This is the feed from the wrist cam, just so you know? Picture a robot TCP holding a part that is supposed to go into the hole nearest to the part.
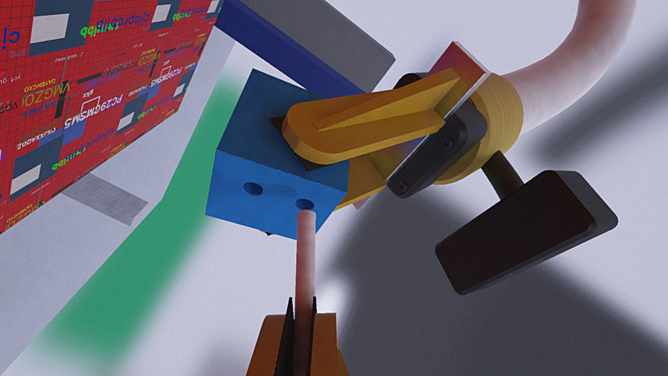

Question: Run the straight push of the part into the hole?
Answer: No. Swing the part's rear end 8° left and 14° to the near side, pivoting on its tip. Move the part 1.1 mm left and 5.5 mm to the far side. Then guide it straight in.
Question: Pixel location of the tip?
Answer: [306, 212]
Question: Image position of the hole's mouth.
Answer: [304, 205]
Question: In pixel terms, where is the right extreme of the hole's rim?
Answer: [313, 206]
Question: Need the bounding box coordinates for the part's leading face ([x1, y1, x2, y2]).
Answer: [299, 209, 314, 214]
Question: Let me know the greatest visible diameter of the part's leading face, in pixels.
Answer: 15
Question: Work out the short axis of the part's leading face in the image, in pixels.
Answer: 5
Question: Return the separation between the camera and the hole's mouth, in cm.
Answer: 10.3 cm
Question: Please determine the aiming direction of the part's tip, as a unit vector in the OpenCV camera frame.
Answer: [-0.02, -0.91, 0.40]
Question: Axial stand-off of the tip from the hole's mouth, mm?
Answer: 6.2 mm
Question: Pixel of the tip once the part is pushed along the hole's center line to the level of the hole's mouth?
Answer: [309, 195]
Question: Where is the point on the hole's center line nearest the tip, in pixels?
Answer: [301, 221]
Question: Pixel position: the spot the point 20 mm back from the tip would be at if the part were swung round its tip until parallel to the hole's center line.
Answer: [295, 276]
